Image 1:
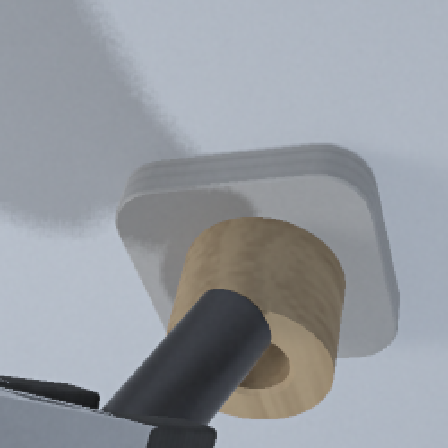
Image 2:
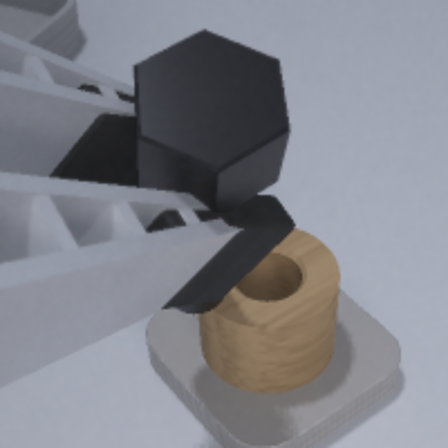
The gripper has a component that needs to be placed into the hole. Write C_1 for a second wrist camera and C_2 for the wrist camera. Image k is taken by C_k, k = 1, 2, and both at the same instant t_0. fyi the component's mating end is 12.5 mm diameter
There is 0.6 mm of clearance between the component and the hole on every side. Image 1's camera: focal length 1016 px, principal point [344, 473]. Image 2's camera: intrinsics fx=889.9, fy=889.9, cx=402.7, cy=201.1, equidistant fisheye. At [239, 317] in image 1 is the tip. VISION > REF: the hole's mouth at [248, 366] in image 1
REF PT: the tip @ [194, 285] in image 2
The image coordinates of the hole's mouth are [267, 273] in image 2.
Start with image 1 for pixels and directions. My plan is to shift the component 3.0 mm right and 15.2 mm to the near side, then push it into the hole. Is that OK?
No. That move goes the wrong way. Tilt the component's tail end 22° right, pivoting on its tip. Shift the component 3.0 mm right and 15.2 mm to the far side. Then guide it straight in.
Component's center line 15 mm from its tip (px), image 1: [185, 381]
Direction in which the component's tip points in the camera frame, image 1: [0.45, -0.69, 0.56]
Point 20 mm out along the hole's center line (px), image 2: [268, 195]
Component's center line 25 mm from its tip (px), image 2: [198, 227]
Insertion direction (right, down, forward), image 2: [-0.11, 0.75, 0.65]
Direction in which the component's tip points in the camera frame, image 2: [-0.24, 0.46, 0.85]
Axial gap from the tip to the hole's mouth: 3.5 mm
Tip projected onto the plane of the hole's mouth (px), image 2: [195, 297]
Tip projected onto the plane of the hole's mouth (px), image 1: [242, 301]
